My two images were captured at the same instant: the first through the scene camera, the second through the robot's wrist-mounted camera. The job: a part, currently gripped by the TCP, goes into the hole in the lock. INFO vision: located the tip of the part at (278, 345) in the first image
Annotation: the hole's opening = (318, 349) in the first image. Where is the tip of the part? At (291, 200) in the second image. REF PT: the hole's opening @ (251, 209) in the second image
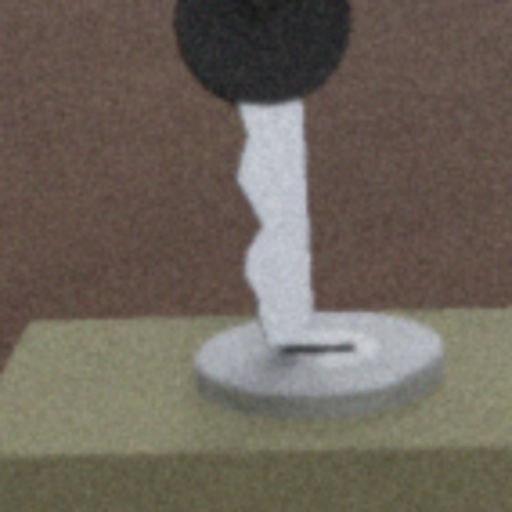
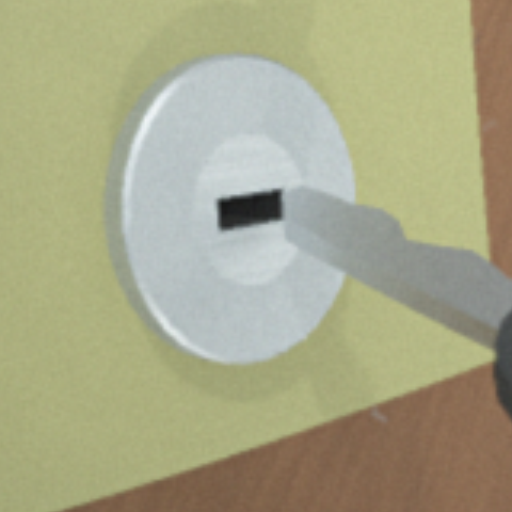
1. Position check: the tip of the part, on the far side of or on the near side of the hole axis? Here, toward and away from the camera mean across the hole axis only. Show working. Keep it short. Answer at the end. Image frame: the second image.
The second image: tip at (291, 200), hole at (251, 209)
The first image: tip at (278, 345), hole at (318, 349)
Let g be the gap along the axis, d the offset away from the second image's camera, and s the offset downward in the second image
s ≈ -1.0 mm
In the second image it looks 3.7 mm out along the axis: 0.66 g + 0.76 d + 0.01 s = 3.7
In the first image it looks 0.6 mm out along the axis: 0.95 g + 0.08 d + 0.31 s = 0.6
Solving: g = 0.6 mm, d = 4.4 mm
Answer: far side
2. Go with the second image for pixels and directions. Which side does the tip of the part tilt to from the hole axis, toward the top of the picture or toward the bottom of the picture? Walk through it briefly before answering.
Tip at (291, 200)
20 mm back along its center line: (457, 286)
If it were straight, that would be at (457, 208)
The difference has a component of 78.5 px toward the bottom of the picture
At about 12.03 px/mm, that's 78.5 / 12.03 = 6.5 mm
Its tail end leans asin(6.5 / 20) = 19° that way, so its tip points toward the top of the picture
Answer: up
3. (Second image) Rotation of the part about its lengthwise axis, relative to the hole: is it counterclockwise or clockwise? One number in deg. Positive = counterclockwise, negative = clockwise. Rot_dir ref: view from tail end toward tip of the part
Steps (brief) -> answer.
Across its tip, its midline runs from (291, 189) to (292, 212)
Matched to the hole, that would run from (293, 188) to (289, 213)
So it's rolled about 15° counterclockwise
Answer: 15
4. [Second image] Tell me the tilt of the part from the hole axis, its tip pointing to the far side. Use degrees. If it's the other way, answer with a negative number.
-5
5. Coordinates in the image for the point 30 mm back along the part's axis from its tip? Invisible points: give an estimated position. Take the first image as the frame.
(265, 78)
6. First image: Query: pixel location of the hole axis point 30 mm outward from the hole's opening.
(303, 86)
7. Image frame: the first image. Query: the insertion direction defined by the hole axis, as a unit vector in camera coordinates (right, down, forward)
[0.08, 0.95, 0.30]
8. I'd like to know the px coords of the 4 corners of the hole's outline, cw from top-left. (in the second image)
(215, 198), (282, 187), (285, 220), (218, 232)
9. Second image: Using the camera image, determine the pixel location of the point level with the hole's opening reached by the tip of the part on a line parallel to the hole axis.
(287, 200)
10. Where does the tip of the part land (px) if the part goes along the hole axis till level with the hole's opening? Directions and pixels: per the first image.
(278, 351)
